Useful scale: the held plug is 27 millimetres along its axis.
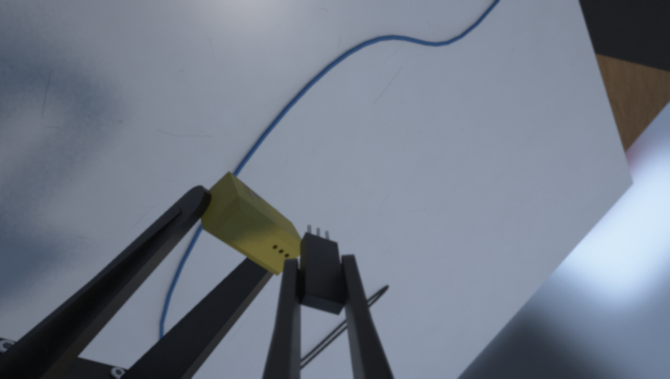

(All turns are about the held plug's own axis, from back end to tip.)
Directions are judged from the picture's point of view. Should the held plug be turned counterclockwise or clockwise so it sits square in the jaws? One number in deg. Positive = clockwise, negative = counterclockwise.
-26.5
